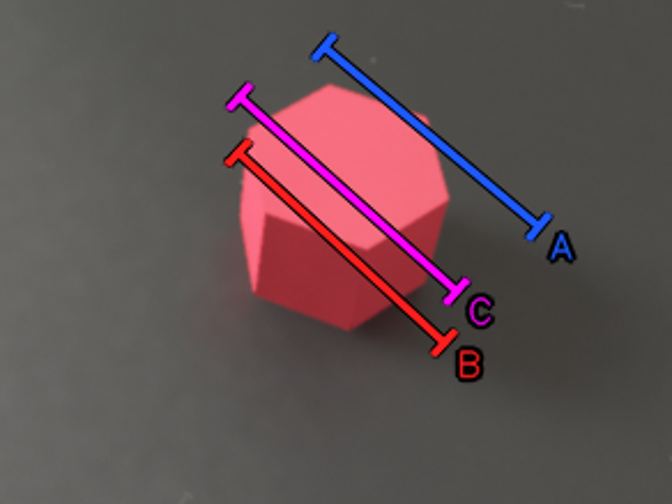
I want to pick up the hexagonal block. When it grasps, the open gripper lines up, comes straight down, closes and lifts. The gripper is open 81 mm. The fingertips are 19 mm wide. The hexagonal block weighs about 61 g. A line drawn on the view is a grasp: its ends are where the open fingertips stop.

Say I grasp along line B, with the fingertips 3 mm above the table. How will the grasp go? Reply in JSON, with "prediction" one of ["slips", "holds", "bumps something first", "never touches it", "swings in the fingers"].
{"prediction": "holds"}
